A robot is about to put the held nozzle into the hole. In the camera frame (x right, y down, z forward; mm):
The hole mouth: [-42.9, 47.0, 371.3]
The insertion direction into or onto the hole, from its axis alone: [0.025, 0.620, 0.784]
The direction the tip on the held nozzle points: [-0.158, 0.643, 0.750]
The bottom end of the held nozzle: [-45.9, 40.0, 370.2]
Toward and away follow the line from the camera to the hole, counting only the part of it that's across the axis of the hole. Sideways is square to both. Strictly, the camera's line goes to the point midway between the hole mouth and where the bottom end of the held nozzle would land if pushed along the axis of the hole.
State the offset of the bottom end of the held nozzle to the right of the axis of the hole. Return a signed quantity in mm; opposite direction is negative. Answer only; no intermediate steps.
-1.5
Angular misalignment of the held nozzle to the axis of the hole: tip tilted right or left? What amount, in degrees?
Left, 11 degrees
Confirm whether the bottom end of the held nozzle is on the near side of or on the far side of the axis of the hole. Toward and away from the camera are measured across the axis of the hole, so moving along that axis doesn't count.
Far side
